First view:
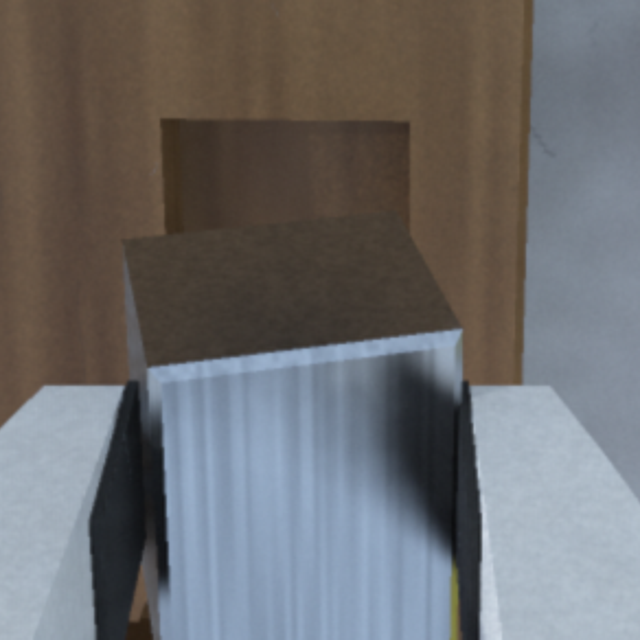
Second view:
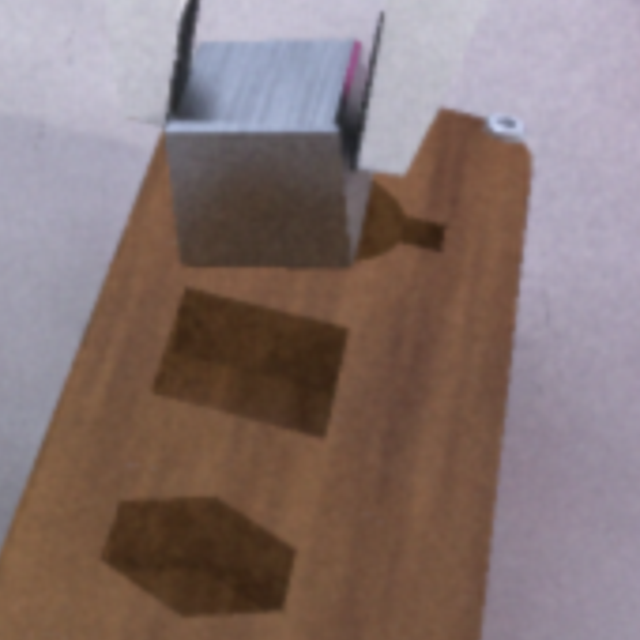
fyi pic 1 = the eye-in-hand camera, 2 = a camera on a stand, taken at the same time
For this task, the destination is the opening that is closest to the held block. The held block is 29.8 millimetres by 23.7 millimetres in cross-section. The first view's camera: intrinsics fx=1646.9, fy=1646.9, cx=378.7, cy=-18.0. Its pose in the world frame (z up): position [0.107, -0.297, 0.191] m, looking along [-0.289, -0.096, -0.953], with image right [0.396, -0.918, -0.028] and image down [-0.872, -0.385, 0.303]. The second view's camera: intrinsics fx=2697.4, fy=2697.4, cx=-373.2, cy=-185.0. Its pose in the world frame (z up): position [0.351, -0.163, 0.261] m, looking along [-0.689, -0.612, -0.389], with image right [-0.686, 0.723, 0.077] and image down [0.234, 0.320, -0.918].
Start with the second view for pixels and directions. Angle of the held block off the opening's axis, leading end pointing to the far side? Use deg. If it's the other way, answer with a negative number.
-1

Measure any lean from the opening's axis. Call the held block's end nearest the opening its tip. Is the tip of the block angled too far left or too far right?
Too far right

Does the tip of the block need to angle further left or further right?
Further left

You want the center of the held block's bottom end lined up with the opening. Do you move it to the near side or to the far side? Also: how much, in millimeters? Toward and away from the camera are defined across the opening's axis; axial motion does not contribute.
Far side, 2 mm

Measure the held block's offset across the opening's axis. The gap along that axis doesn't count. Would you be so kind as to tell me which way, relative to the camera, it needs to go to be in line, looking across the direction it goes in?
Away from the camera
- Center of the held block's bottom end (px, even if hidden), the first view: [263, 371]
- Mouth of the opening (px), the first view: [287, 260]
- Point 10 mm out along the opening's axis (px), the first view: [279, 307]
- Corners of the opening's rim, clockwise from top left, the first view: [160, 118], [410, 121], [408, 394], [171, 390]
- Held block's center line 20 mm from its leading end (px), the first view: [307, 507]
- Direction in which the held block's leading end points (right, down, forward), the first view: [-0.23, -0.31, 0.92]
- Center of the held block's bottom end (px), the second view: [279, 221]
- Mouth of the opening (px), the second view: [252, 359]
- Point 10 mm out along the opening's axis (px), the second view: [263, 302]
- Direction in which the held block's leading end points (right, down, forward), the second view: [0.16, 0.94, 0.29]
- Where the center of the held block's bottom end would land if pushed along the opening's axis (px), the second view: [250, 366]
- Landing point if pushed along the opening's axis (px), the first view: [286, 244]
